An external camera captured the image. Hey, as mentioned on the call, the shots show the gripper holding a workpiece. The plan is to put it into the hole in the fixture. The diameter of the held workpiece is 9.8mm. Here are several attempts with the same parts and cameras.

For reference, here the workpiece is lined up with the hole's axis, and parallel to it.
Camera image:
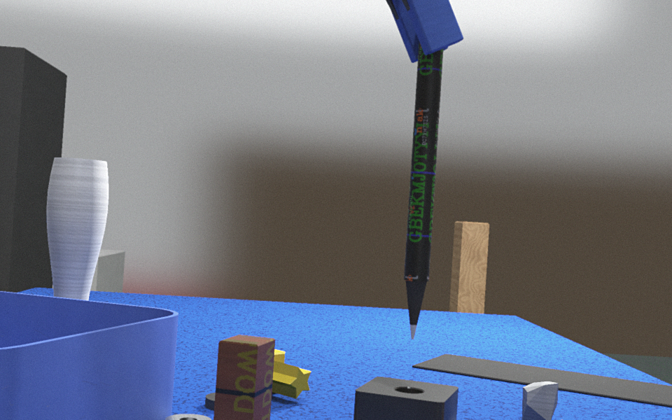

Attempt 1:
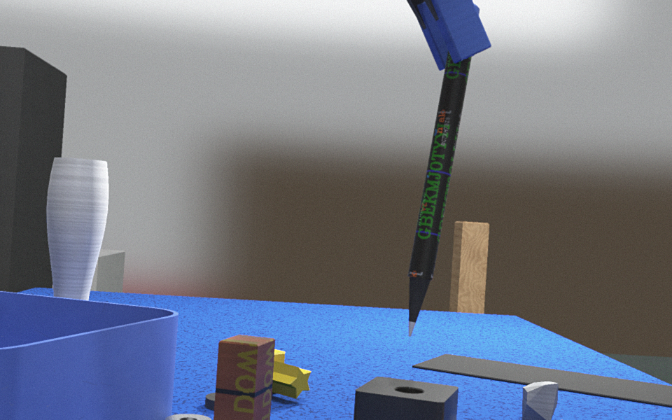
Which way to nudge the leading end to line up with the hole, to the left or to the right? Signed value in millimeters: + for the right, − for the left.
1.2
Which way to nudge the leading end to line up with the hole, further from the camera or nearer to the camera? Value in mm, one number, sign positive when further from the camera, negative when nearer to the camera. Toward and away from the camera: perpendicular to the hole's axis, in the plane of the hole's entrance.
1.8
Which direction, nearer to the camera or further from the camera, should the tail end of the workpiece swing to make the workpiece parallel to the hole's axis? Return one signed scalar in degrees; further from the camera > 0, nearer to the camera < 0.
-6

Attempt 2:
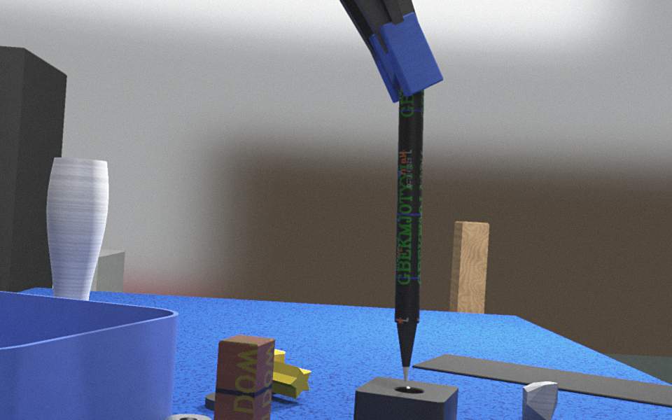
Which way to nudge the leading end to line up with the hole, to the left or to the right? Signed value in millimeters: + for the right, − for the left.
1.6
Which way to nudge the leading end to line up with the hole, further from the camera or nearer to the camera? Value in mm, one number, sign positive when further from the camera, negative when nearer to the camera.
0.4
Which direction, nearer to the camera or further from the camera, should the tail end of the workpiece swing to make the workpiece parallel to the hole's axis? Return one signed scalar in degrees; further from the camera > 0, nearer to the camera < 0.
0

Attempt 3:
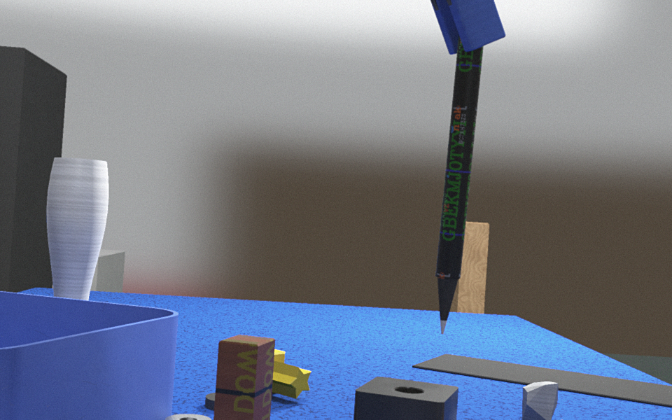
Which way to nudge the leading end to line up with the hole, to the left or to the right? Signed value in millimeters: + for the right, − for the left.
-11.6
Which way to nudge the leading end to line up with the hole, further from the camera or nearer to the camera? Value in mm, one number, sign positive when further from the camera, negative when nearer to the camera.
-6.9
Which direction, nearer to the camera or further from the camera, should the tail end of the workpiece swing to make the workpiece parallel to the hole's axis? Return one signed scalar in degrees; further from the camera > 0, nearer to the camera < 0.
7

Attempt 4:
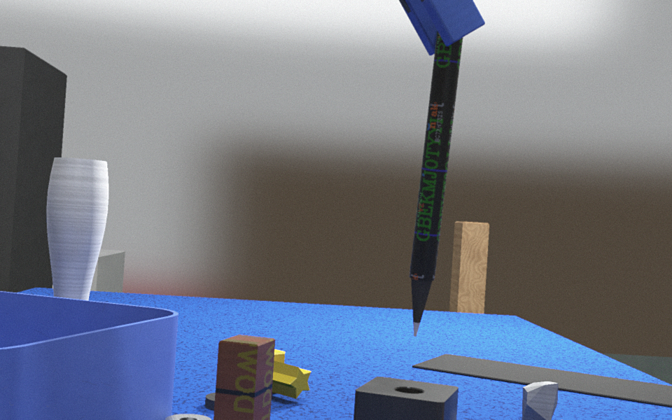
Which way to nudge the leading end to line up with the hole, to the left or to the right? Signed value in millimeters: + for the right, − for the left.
-0.9
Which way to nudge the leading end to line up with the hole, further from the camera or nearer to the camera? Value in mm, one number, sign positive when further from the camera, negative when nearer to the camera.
2.4
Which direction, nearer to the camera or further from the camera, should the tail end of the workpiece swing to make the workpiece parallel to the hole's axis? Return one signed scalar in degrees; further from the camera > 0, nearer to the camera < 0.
7

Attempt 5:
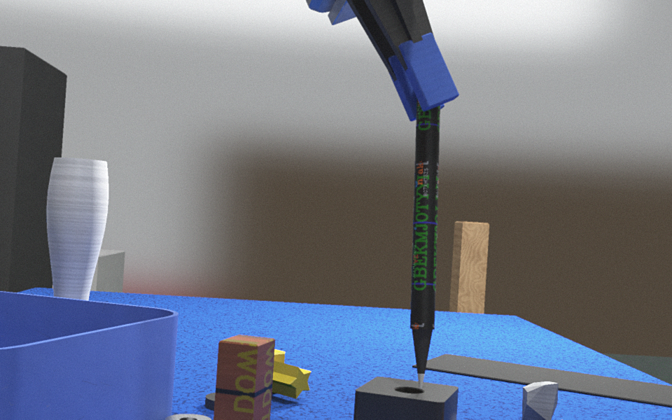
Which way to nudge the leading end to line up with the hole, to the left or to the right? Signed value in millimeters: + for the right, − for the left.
-4.4
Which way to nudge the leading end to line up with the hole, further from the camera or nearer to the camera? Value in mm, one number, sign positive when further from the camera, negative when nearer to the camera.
-1.7
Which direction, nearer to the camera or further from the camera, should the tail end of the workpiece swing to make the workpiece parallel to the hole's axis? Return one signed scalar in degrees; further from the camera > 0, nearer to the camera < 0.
-8
